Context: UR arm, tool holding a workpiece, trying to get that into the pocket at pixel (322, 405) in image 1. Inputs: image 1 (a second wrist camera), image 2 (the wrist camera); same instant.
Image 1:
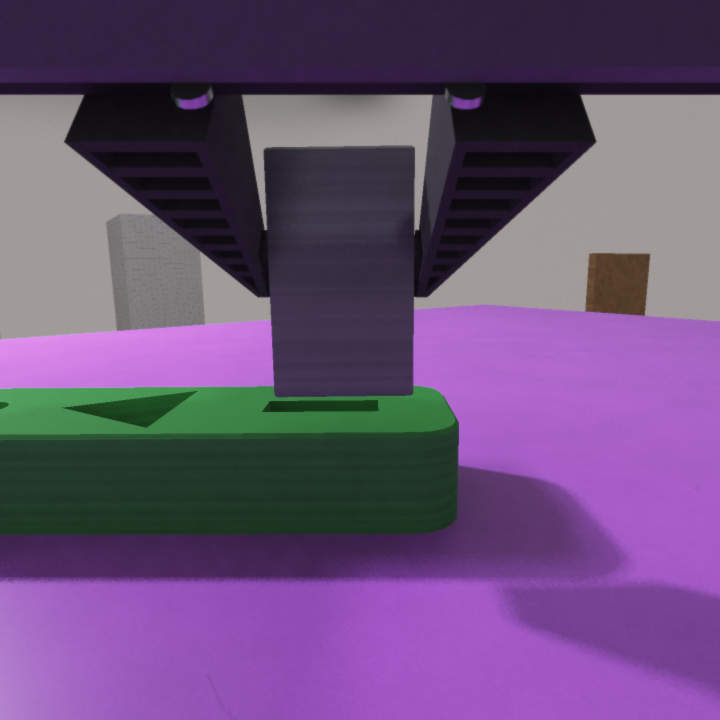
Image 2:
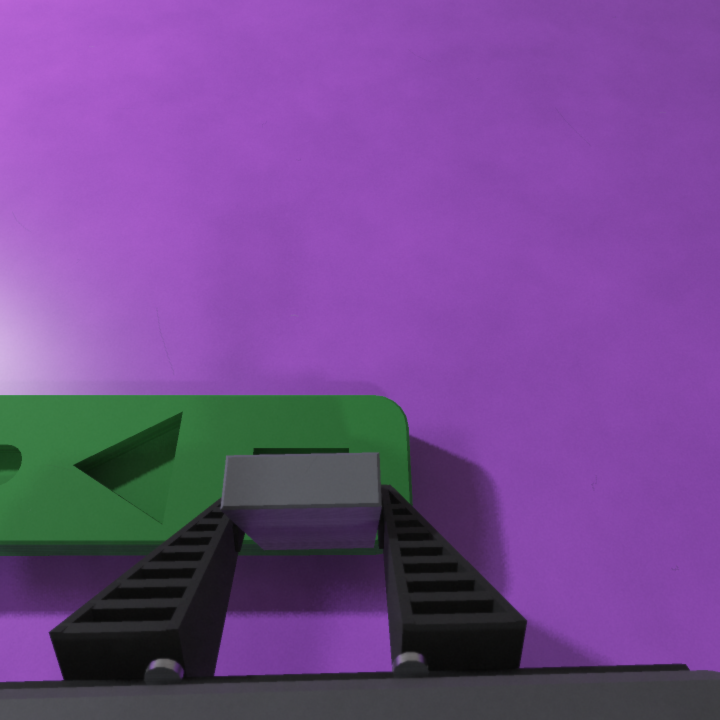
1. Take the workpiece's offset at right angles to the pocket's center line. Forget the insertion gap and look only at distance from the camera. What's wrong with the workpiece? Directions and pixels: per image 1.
Too close to the camera.

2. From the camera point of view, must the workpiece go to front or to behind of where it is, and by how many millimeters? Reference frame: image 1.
To behind, 22 mm

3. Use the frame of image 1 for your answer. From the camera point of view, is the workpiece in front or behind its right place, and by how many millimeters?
In front, 22 mm

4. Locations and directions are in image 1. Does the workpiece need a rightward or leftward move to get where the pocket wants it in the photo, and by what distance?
Leftward, 6 mm

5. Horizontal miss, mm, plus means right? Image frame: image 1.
6 mm

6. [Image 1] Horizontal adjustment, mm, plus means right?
-6 mm
